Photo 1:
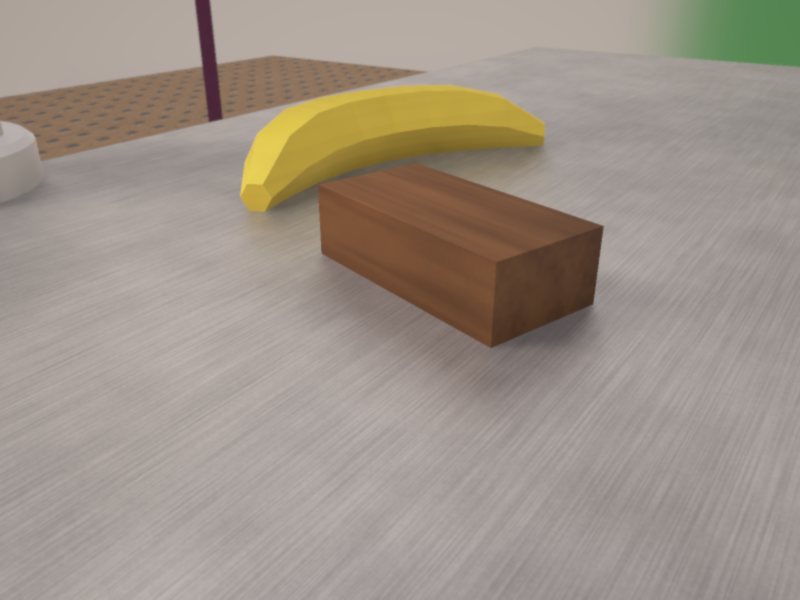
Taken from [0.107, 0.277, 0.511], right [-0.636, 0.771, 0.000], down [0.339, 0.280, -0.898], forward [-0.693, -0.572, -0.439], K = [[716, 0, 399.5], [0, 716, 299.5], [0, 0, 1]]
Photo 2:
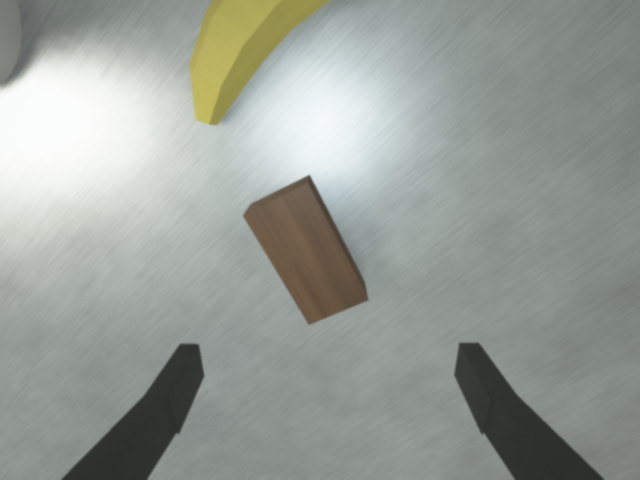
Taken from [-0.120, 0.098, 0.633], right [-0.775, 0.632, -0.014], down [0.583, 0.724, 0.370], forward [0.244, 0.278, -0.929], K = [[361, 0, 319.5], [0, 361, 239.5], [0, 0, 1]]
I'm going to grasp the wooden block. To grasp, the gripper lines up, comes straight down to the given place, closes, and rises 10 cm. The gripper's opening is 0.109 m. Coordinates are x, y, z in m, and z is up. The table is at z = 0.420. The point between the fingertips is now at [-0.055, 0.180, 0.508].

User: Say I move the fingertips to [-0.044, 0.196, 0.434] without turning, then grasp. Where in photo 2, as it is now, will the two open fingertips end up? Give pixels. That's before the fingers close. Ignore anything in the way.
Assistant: [244, 306] and [415, 305]

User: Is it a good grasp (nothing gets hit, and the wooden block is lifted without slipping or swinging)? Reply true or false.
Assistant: false

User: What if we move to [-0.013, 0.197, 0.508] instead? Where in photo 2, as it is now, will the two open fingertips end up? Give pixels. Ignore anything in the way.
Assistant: [165, 428] and [396, 428]

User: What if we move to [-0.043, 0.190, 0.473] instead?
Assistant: [220, 338] and [424, 337]
